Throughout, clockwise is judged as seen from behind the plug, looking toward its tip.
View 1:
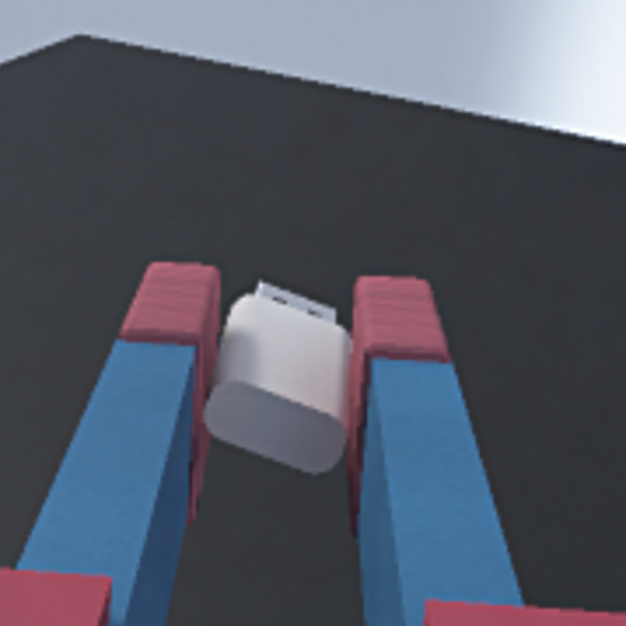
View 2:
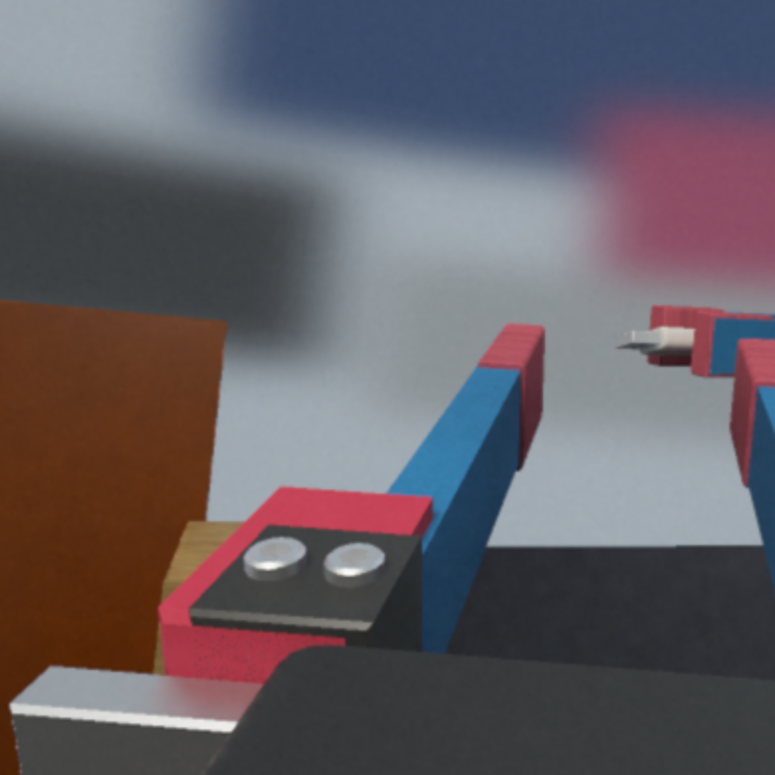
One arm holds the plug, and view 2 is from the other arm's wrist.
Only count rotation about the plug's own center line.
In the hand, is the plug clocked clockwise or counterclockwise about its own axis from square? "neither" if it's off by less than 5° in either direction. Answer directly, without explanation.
clockwise
